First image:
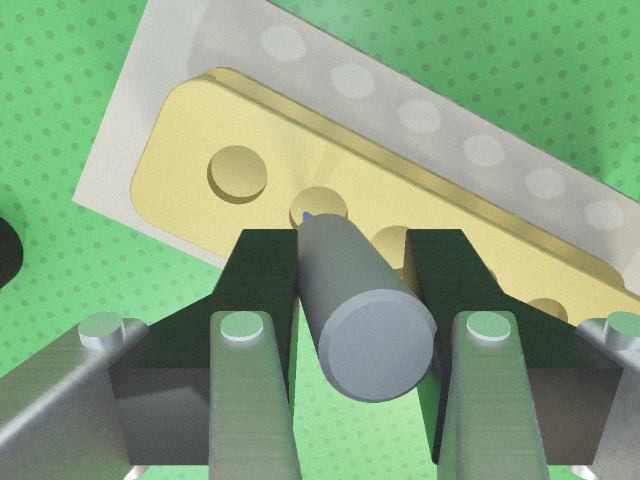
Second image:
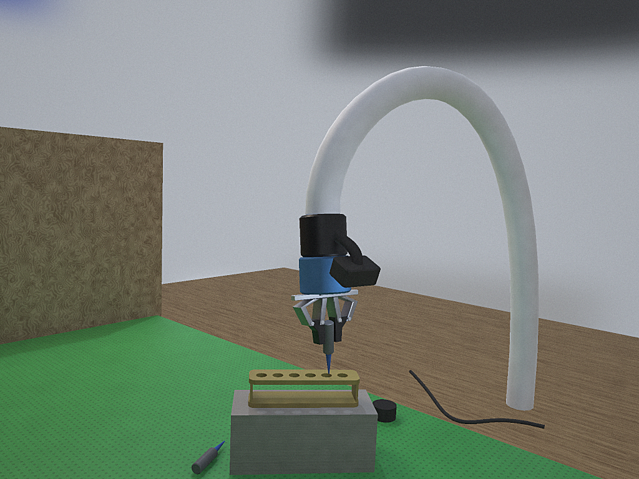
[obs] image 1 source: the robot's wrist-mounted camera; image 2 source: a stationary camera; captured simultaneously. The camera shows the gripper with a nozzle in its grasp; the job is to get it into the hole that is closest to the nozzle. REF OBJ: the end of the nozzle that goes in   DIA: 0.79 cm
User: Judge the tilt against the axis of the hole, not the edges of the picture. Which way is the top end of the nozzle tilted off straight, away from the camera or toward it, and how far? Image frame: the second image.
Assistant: Toward the camera, 9 degrees
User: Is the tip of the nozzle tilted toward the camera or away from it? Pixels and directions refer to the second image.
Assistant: away
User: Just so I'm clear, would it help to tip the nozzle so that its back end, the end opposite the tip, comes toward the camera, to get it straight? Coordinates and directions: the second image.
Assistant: No
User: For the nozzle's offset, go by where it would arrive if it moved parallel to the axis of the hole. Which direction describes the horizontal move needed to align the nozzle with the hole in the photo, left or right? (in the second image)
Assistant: Left
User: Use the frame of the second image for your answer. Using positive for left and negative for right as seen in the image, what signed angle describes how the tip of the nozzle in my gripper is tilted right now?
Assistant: -3°
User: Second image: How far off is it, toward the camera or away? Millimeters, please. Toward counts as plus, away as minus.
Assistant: -1.0 mm
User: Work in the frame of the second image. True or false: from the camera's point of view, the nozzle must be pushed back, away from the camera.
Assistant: False
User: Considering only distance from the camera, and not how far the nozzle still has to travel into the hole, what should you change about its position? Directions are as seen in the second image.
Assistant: Move it closer to the camera
